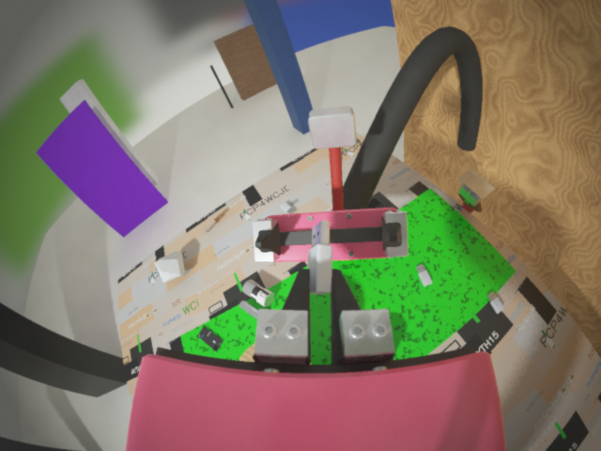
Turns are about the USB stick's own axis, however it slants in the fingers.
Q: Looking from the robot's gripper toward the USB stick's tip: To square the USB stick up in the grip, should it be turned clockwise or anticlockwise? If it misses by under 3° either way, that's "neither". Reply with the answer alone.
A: anticlockwise

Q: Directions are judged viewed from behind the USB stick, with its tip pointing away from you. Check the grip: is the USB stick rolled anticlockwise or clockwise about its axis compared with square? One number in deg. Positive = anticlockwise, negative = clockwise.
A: -18.5

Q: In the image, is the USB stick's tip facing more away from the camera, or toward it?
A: away
